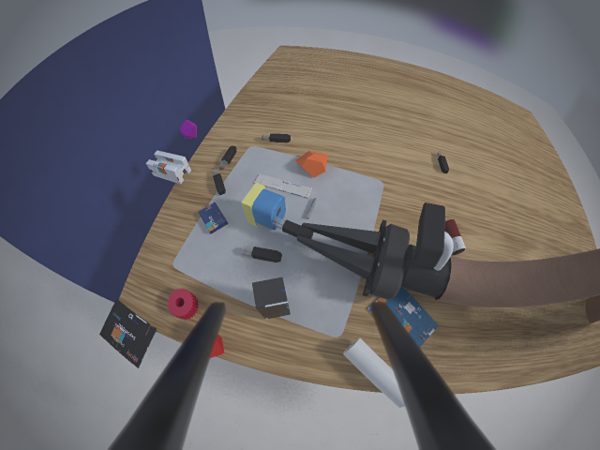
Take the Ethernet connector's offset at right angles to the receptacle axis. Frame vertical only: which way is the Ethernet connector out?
Toward the bottom
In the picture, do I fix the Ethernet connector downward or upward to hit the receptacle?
Fix it upward in the picture.
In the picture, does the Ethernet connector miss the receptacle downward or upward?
It misses downward in the picture.
